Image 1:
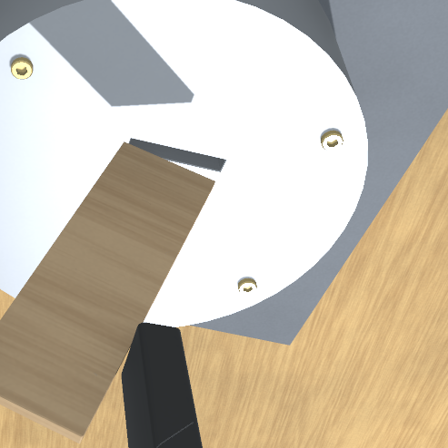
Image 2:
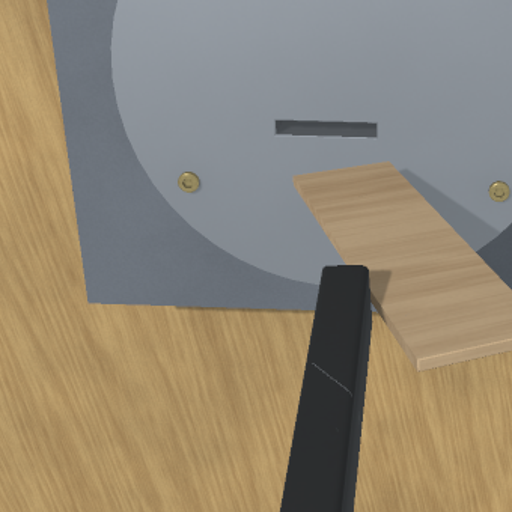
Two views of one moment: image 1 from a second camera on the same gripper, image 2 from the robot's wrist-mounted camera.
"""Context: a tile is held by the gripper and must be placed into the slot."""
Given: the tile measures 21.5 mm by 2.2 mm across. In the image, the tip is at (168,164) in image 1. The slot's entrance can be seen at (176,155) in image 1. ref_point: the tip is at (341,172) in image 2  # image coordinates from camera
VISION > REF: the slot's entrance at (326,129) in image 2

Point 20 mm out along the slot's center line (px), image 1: (182,212)
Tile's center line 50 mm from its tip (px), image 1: (83,305)
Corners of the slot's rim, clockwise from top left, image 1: (131,138), (225,160), (220,171), (126,150)
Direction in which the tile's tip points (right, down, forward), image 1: [0.40, -0.58, 0.71]
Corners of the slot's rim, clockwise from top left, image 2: (275,120), (376,123), (376,138), (276,134)
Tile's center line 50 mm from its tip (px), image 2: (422,272)
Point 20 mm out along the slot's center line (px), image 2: (314,161)
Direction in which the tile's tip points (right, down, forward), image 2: [-0.36, -0.38, 0.85]
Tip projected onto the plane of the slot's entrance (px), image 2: (346,153)
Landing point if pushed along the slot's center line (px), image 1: (165,131)
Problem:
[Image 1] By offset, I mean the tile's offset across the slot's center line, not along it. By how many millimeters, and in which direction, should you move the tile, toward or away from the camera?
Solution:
7.0 mm away from the camera
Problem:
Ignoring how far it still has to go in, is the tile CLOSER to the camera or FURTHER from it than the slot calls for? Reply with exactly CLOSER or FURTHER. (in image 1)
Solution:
CLOSER
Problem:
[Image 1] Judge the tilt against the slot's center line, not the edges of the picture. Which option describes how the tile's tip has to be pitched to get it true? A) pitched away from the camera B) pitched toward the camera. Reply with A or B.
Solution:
B
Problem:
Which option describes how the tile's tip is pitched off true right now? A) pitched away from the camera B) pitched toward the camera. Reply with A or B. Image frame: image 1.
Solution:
A
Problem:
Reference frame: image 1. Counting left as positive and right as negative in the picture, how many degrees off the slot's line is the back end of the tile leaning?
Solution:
20°
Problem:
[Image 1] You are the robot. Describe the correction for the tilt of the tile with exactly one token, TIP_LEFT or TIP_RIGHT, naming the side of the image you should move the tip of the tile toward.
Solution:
TIP_LEFT
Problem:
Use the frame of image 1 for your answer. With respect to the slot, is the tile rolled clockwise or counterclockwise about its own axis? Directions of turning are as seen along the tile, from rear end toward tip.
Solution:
Counterclockwise
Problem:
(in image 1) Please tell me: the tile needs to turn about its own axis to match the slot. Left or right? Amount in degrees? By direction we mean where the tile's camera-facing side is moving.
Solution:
Right, 2°
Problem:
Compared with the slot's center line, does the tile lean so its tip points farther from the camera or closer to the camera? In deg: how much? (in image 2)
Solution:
Farther, 7°
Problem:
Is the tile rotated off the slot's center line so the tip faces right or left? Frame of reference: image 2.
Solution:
Left
